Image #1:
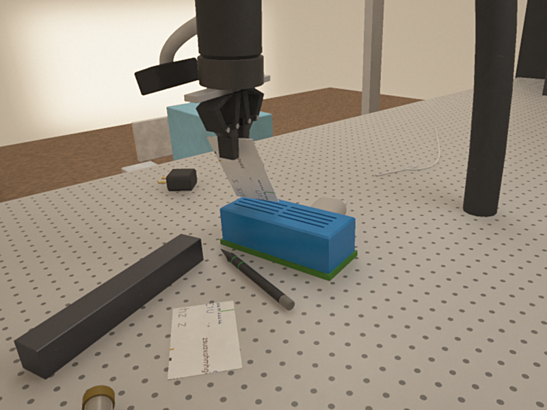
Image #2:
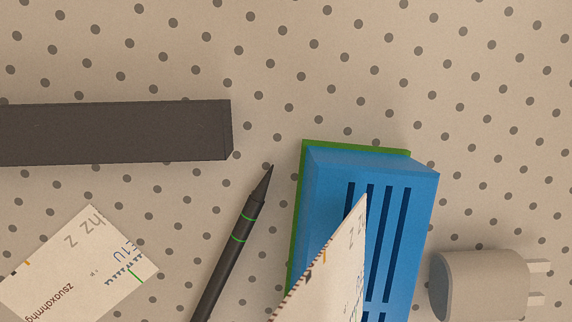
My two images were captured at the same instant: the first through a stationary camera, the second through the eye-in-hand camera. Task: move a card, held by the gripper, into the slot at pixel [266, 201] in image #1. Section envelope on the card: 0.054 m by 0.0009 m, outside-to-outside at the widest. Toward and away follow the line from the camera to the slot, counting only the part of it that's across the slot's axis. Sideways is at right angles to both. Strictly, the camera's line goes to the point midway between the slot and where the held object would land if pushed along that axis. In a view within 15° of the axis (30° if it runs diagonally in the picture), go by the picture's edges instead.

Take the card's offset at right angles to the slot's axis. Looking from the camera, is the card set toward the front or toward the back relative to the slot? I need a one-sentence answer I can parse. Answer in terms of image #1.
It is set toward the front.

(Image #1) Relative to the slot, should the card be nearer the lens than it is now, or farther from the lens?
Farther

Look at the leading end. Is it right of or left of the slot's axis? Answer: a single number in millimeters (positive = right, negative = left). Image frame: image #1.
-10.4

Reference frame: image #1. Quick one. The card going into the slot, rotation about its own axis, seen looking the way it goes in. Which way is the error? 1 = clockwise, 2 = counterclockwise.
2

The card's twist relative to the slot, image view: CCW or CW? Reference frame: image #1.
CCW

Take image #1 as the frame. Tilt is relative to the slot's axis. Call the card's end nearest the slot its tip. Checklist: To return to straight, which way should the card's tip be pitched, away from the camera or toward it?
The tip should be pitched 21° toward the camera.

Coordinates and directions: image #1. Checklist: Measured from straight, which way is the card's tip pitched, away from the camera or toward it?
The tip is pitched 21° away from the camera.

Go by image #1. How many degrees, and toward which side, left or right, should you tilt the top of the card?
15 degrees, right

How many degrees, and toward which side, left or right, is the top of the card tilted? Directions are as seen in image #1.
15 degrees, left

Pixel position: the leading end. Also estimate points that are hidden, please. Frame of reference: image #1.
(257, 198)

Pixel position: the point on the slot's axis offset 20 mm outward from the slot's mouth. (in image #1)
(265, 184)

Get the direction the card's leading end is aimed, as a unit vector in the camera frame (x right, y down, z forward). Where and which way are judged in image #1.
[0.29, 0.68, 0.68]

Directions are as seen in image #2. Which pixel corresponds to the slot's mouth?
(396, 247)

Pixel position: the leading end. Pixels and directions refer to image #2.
(363, 256)

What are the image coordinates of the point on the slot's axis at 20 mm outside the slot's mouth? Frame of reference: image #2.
(414, 273)

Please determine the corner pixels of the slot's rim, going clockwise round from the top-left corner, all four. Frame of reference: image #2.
(404, 187), (411, 187), (388, 303), (381, 302)

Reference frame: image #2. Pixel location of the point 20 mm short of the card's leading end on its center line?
(352, 280)

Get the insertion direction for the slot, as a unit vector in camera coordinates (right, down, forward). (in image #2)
[-0.03, -0.24, 0.97]

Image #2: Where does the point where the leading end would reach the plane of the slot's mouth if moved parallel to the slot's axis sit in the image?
(358, 245)

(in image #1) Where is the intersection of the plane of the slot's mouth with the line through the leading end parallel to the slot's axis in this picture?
(257, 206)
